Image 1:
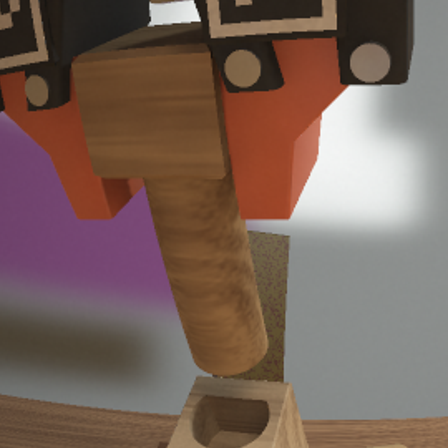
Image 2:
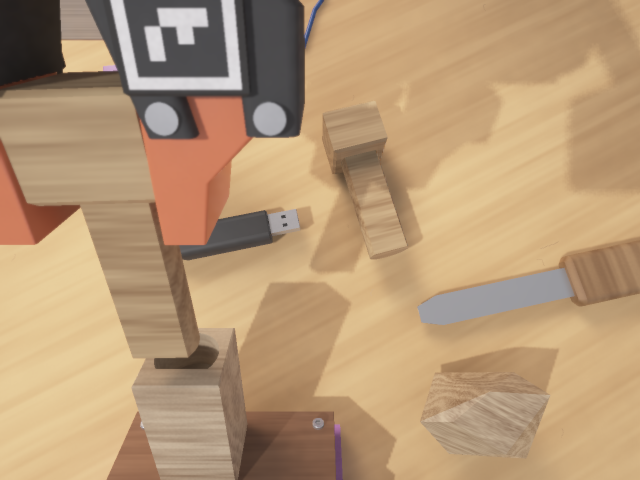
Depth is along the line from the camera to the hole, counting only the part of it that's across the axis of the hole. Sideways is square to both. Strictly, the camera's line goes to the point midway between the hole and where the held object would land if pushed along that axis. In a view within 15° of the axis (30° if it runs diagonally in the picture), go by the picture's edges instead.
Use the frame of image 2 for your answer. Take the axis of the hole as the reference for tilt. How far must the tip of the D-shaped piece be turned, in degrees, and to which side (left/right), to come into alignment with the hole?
2 degrees, left
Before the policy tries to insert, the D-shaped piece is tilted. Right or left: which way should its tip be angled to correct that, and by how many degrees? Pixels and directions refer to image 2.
Left, 2 degrees
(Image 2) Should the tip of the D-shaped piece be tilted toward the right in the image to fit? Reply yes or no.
no
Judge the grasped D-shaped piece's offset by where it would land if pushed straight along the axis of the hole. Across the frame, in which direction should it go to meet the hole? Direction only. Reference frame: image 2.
right
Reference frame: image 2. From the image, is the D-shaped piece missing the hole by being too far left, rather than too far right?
Yes
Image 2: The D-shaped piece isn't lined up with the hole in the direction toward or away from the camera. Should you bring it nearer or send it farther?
Farther
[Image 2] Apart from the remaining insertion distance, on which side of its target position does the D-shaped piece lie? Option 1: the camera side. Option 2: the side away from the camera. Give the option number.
1
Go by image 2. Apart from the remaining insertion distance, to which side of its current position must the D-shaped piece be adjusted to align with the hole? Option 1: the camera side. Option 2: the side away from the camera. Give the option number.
2
